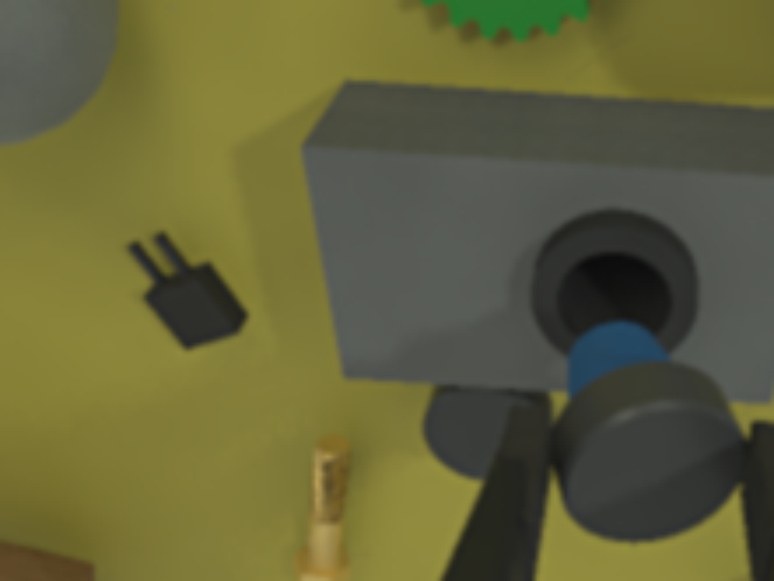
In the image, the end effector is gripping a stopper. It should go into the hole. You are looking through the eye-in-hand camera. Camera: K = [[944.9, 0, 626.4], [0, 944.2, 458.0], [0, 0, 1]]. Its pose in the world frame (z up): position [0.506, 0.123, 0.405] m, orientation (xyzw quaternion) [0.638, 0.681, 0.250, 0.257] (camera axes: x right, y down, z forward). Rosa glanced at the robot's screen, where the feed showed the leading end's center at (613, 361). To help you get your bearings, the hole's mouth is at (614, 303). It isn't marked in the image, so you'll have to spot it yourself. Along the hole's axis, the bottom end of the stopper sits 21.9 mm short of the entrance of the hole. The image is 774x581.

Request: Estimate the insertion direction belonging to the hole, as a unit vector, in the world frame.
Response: [0.00, 0.00, -1.00]
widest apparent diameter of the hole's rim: 115 px
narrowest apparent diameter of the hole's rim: 98 px
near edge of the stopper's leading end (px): (616, 322)

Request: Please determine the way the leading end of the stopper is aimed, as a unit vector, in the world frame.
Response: [-0.01, -0.26, -0.96]

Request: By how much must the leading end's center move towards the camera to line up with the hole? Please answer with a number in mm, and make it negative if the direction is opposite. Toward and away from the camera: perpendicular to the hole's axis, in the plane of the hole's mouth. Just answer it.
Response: -0.9

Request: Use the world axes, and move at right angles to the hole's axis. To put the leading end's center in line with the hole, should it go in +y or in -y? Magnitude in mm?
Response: -y, 0.6 mm
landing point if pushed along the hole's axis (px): (617, 299)
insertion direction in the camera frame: [0.03, -0.67, 0.74]

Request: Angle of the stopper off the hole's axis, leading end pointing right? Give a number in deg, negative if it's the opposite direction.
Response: -15.3
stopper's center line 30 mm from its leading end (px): (652, 467)
